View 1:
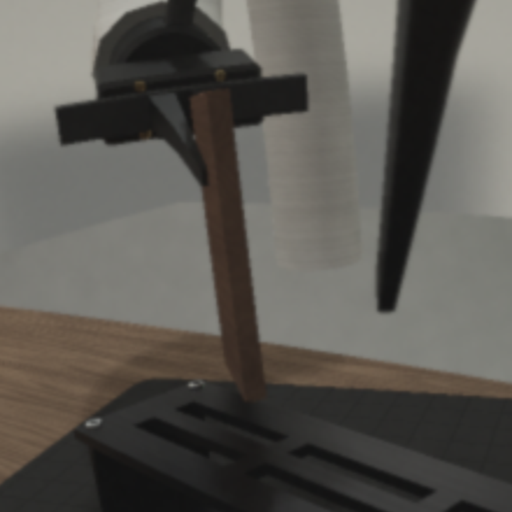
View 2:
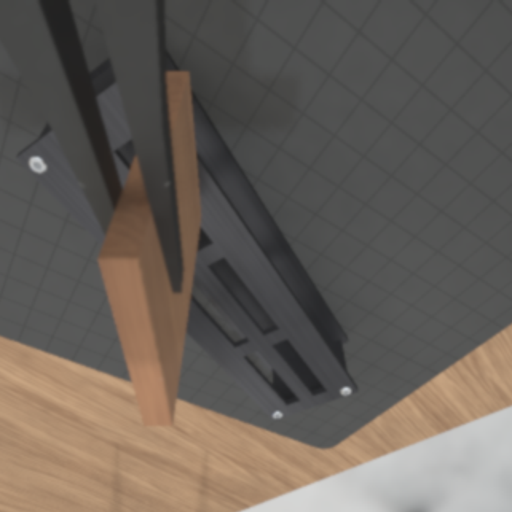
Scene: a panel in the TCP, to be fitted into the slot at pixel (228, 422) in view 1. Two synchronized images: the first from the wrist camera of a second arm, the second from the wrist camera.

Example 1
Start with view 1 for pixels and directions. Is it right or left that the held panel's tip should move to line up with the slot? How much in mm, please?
left, 6.9 mm

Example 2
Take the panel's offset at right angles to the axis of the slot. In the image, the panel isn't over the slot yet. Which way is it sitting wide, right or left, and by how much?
Right, 6.9 mm
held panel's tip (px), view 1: x=244, y=380
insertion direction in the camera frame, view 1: [0.08, 0.90, 0.44]
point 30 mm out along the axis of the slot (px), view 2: x=159, y=248
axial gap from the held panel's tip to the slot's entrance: 5.7 mm
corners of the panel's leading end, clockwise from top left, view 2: x=166, y=71, x=189, y=71, x=201, y=215, x=182, y=215

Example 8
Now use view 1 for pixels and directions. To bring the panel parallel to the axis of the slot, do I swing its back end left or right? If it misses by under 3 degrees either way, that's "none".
none

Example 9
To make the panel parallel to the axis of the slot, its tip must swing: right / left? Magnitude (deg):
left, 1 degree

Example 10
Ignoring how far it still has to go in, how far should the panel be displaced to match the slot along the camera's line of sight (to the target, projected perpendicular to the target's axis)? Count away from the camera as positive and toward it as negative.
-22.4 mm

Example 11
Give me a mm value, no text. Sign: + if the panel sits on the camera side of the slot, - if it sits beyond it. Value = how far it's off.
-22.4
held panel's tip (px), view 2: x=185, y=151

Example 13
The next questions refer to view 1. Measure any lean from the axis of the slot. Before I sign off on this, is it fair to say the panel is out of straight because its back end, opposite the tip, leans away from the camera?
Yes

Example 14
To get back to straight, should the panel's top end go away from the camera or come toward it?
Toward
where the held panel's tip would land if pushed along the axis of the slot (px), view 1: x=246, y=395
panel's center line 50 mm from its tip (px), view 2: x=168, y=231
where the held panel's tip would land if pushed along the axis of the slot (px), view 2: x=186, y=143
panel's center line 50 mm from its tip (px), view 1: x=225, y=237
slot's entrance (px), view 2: x=167, y=200

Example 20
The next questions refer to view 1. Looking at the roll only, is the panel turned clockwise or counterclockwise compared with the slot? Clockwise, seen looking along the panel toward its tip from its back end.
clockwise

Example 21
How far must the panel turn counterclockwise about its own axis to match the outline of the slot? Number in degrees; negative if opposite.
30
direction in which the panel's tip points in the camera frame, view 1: [0.10, 0.91, 0.40]
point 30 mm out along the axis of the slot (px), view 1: x=218, y=333
